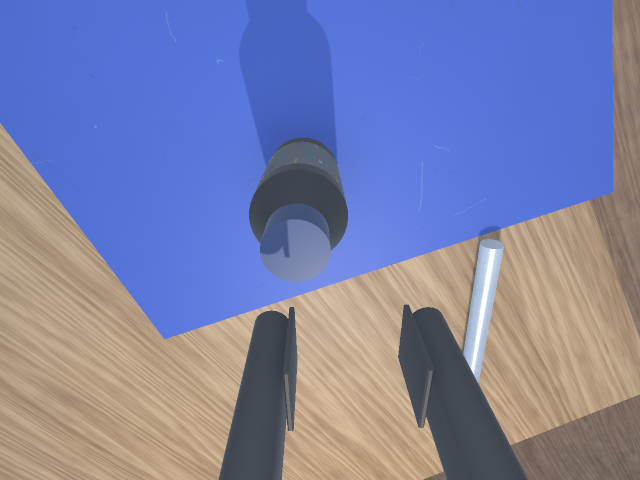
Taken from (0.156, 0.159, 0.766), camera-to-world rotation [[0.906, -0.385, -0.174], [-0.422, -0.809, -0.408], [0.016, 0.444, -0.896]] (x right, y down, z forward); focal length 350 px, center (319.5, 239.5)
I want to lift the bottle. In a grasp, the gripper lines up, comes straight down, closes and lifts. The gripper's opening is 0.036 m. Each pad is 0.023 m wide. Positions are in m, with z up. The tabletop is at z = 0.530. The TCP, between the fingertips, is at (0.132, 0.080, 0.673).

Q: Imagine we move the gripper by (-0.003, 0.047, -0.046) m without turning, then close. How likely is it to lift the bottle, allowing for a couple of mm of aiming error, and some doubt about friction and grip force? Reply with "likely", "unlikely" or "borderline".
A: unlikely

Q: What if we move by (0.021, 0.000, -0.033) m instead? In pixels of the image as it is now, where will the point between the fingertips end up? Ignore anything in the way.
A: (388, 261)

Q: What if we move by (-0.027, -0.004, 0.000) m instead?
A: (284, 365)

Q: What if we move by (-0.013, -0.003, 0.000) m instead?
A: (317, 350)

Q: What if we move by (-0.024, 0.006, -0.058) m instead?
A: (289, 262)

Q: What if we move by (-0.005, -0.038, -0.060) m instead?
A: (356, 309)

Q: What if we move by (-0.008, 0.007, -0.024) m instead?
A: (317, 285)

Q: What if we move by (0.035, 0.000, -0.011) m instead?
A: (437, 277)

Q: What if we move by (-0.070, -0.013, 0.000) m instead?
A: (198, 416)
